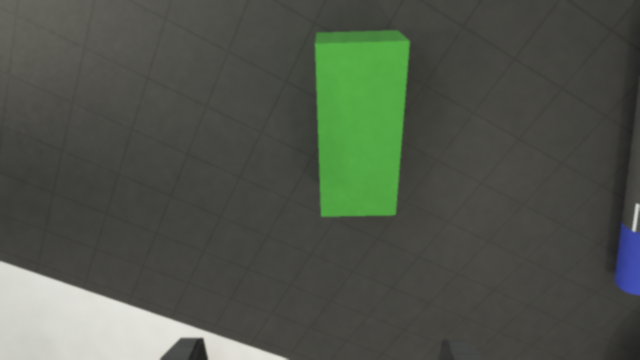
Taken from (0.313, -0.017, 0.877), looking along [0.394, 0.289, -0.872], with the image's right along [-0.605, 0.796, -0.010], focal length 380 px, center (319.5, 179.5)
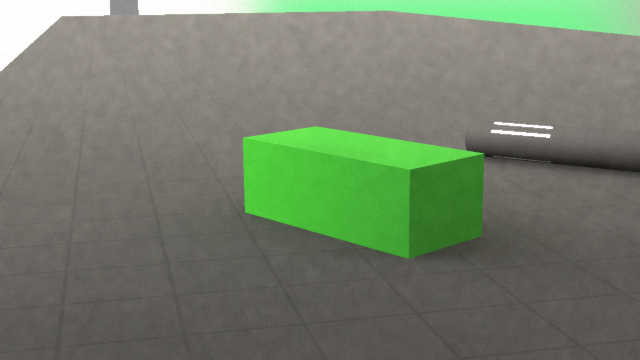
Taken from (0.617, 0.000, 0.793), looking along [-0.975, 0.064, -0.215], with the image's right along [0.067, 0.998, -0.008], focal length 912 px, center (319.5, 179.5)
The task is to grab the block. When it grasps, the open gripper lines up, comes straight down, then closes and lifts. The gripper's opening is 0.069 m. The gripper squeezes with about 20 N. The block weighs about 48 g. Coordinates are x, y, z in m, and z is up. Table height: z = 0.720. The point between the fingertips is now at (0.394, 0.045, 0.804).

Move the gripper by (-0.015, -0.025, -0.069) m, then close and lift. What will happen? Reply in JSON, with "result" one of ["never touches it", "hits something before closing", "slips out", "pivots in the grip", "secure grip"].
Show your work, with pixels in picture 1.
Open fingertips: (217, 169) and (380, 169)
Their height above the table: 0.014 m
Way in: a finger hits the block at (387, 163).
Answer: {"result": "hits something before closing"}

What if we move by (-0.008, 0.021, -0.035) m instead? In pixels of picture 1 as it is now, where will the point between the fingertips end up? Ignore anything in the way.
(378, 287)

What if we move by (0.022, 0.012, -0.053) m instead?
(315, 287)
